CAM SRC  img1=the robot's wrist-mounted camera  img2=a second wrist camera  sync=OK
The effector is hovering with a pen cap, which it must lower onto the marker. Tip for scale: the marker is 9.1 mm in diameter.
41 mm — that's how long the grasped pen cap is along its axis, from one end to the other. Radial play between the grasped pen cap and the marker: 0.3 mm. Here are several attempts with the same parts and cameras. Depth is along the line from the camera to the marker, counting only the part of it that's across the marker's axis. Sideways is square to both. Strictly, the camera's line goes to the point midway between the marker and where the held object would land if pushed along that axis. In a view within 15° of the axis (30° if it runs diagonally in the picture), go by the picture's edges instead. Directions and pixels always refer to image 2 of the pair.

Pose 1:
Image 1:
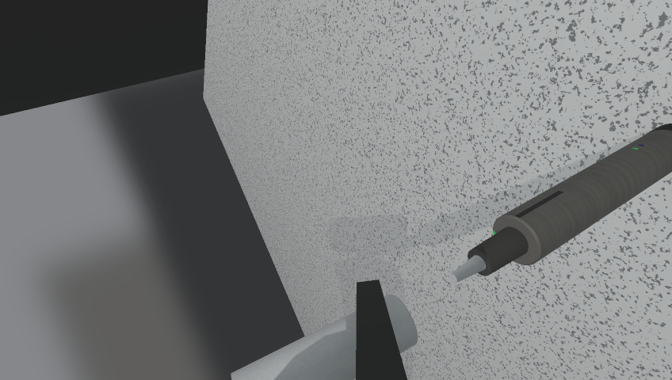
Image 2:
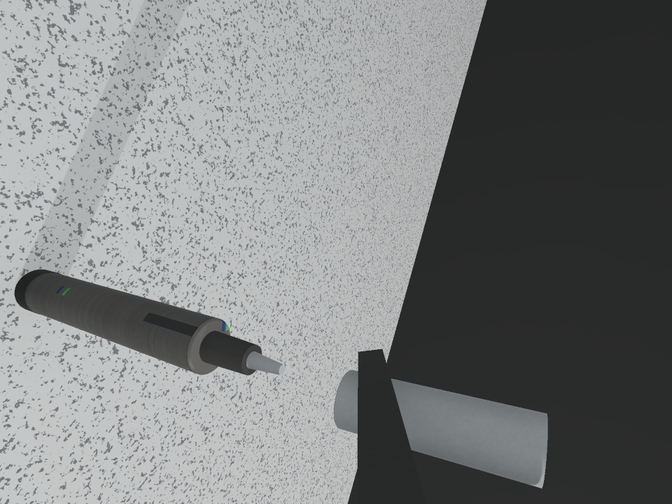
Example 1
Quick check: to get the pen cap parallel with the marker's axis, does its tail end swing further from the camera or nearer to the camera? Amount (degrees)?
nearer, 2°

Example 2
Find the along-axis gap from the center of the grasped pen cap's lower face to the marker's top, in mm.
19 mm

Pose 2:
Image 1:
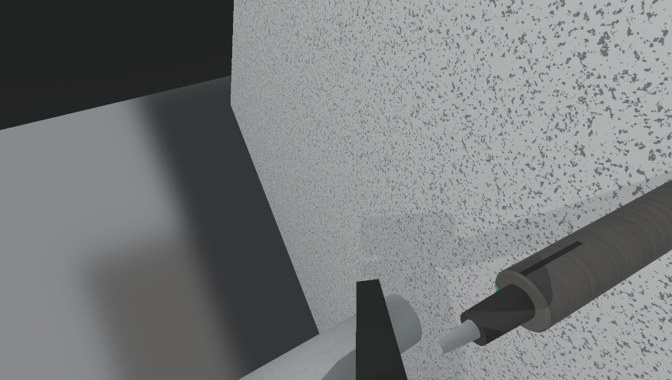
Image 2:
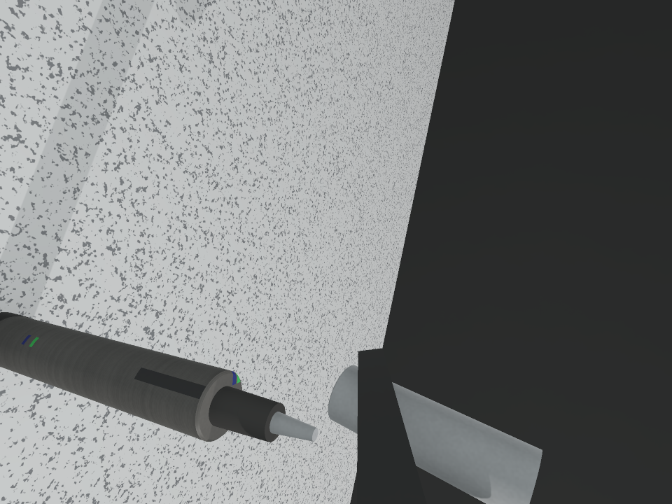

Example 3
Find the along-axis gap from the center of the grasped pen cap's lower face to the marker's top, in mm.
1 mm

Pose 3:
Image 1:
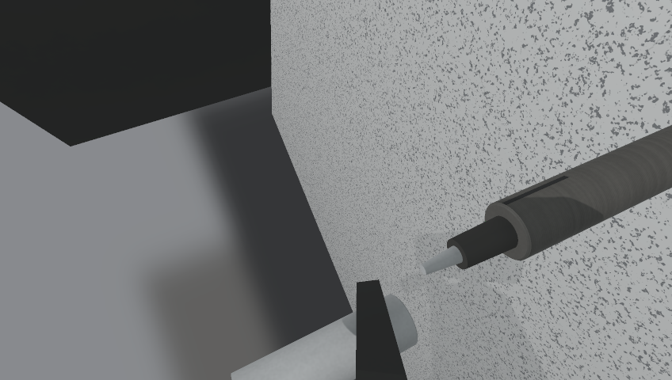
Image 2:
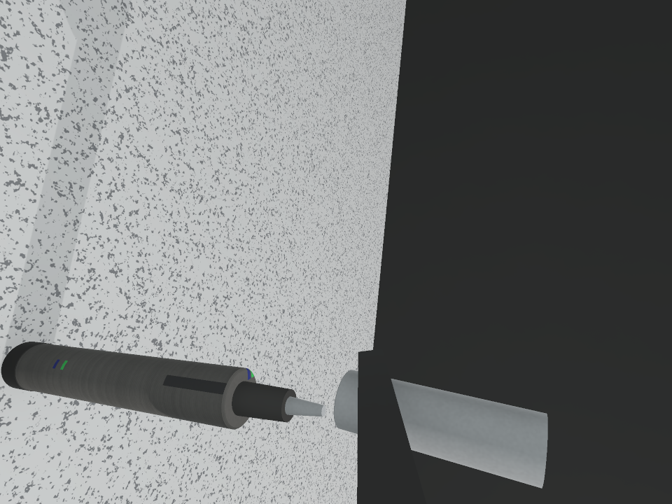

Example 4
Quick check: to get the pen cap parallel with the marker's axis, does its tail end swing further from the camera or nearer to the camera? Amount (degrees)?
0°

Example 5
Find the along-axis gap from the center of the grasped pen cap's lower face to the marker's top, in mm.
9 mm
